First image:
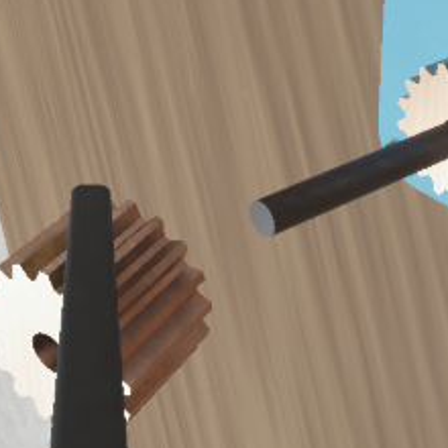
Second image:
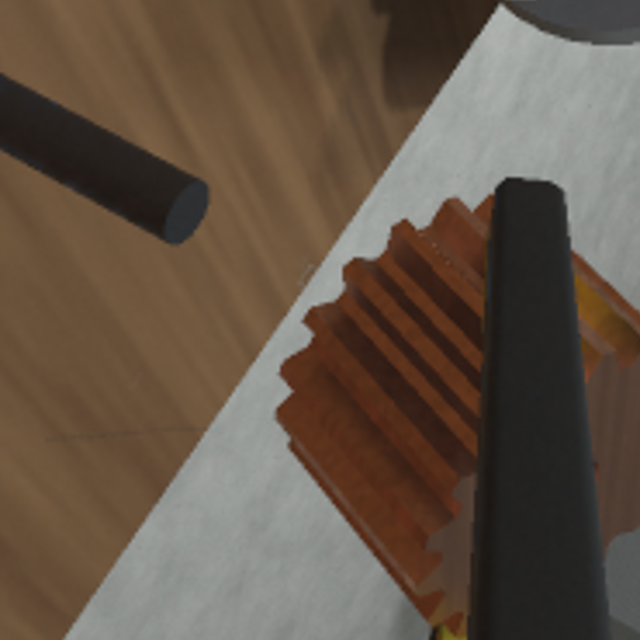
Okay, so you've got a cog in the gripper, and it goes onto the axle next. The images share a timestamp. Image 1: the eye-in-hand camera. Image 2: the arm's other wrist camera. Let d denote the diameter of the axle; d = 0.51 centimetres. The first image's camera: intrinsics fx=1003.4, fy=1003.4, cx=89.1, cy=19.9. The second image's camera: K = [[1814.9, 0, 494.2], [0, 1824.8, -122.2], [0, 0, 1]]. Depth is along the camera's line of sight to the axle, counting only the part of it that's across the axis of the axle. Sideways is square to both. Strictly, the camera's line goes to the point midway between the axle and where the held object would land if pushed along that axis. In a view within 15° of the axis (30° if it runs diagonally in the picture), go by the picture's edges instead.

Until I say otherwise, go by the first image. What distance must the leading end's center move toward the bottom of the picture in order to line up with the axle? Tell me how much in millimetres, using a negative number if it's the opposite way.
-0.3
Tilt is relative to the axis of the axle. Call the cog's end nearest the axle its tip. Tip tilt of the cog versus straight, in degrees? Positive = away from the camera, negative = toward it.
+15°
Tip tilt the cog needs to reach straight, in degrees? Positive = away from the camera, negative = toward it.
-15°
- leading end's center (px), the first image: (134, 276)
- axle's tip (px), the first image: (261, 219)
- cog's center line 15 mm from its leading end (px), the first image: (56, 346)
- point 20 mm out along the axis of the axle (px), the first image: (136, 272)
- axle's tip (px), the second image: (187, 213)
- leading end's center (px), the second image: (416, 332)
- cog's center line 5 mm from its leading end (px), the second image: (459, 378)
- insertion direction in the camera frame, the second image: [-0.84, -0.35, 0.41]
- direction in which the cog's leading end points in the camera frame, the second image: [-0.60, -0.46, 0.65]
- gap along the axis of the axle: 20.3 mm
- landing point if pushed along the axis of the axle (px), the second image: (187, 207)
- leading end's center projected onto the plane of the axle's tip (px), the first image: (261, 222)
